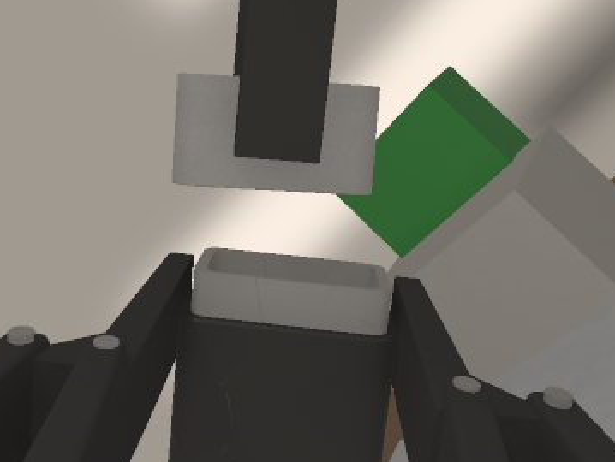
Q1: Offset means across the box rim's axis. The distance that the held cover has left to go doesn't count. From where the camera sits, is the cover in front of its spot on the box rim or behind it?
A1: behind
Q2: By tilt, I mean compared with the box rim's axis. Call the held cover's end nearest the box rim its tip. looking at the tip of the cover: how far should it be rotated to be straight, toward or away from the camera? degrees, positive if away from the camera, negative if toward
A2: +4°
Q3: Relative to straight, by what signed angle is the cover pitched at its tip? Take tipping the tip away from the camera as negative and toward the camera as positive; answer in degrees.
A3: +4°
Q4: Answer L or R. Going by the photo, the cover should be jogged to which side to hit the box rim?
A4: R
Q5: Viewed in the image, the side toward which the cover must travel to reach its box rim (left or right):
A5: Right
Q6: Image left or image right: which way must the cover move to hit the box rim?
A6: Image right
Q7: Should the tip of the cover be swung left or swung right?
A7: It should be swung left.
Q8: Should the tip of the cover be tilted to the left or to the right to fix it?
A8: The tip should be tilted to the left.
